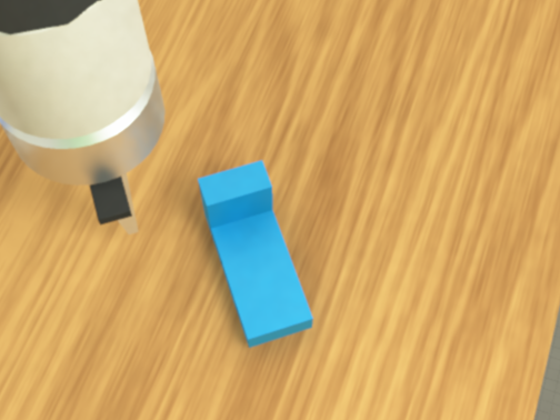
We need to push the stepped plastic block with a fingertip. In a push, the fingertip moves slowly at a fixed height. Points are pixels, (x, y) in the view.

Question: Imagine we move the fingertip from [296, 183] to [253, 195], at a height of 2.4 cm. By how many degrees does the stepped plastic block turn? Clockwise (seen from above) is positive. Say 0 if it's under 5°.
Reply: -12
